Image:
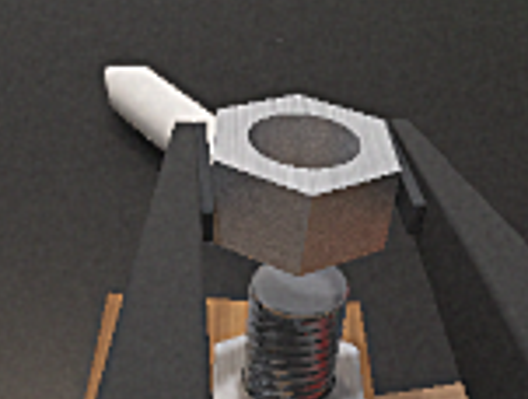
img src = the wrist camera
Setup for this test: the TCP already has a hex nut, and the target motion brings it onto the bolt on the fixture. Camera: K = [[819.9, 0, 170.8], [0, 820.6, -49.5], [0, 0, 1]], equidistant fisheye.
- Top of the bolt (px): [300, 282]
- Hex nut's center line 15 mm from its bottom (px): [303, 149]
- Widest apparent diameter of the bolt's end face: 92 px
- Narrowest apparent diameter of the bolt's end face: 58 px
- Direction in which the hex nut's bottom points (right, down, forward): [-0.05, 0.96, 0.28]
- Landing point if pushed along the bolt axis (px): [286, 280]
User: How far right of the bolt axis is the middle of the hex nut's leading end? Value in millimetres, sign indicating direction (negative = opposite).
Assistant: -2.9
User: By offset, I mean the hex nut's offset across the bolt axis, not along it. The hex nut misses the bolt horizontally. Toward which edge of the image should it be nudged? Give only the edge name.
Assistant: right
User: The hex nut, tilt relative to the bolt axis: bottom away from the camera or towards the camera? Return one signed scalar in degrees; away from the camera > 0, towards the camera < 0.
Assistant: -2.1
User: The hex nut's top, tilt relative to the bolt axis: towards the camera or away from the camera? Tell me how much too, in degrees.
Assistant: Away, 2.1°
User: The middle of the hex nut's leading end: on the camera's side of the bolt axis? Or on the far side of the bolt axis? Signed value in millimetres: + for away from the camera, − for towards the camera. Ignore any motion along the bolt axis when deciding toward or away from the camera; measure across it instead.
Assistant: 0.3
